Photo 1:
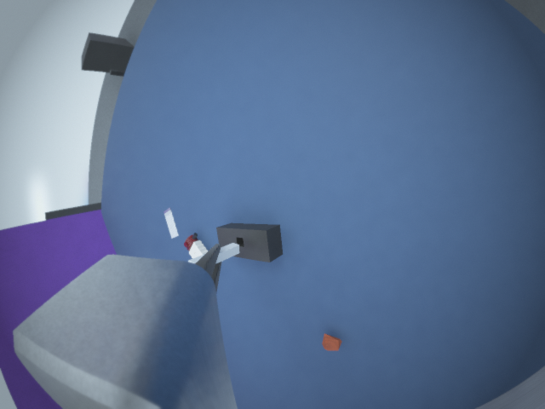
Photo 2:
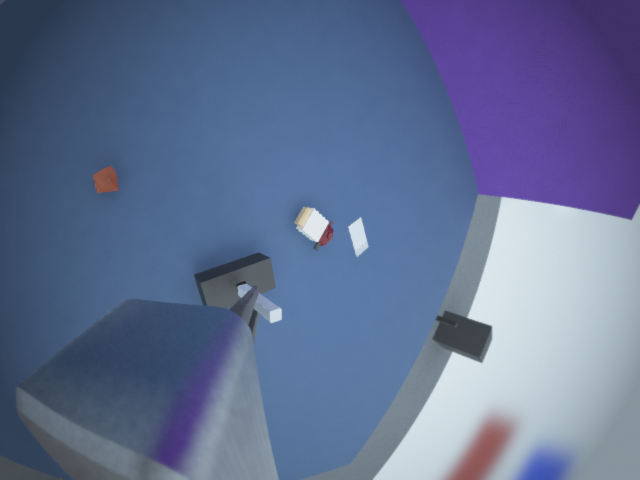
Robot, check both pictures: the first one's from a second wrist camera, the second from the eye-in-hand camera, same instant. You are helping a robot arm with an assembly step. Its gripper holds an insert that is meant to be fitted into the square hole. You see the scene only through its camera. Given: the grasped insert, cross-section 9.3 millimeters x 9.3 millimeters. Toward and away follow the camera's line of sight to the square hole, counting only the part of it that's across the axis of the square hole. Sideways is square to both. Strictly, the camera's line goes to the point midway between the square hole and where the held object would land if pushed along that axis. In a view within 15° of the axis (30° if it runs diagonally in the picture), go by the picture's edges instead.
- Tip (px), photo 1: (235, 248)
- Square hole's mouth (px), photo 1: (239, 242)
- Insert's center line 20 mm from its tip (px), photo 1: (221, 254)
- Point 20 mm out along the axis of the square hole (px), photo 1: (226, 247)
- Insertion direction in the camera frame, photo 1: [0.56, -0.15, 0.82]
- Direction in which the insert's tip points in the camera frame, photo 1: [0.56, -0.15, 0.82]
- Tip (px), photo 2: (242, 289)
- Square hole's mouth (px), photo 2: (242, 287)
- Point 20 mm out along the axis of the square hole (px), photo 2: (251, 295)
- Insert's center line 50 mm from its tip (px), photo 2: (272, 313)
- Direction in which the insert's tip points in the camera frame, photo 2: [-0.65, -0.17, 0.74]
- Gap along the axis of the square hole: 1.02 cm
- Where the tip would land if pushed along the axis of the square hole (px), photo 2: (238, 285)
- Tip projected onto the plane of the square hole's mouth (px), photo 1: (242, 245)
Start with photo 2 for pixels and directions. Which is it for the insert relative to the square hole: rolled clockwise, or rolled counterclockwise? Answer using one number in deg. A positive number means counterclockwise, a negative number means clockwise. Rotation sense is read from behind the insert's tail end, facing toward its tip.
-8.8
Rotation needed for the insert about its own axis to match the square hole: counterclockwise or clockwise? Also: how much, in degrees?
Counterclockwise, 8.8 degrees
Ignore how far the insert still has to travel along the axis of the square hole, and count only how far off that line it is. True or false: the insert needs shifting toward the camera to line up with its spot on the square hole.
False
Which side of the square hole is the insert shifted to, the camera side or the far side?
The camera side, 4.1 mm.
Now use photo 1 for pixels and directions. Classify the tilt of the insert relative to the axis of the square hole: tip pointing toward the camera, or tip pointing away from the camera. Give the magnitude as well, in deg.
0.0 degrees
